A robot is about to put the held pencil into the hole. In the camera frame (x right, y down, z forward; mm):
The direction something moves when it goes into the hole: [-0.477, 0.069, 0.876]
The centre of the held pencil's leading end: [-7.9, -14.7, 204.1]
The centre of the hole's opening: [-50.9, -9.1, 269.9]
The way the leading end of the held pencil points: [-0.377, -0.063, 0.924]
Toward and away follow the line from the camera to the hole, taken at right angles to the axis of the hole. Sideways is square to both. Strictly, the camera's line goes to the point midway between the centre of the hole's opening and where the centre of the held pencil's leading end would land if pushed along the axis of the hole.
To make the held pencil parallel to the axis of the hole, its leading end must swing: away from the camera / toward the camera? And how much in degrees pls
8.3 degrees toward
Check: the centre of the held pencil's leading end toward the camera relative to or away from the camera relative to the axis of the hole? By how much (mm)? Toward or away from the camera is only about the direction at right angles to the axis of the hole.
6 mm away
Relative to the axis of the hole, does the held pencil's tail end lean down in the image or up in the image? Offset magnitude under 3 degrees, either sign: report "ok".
Down
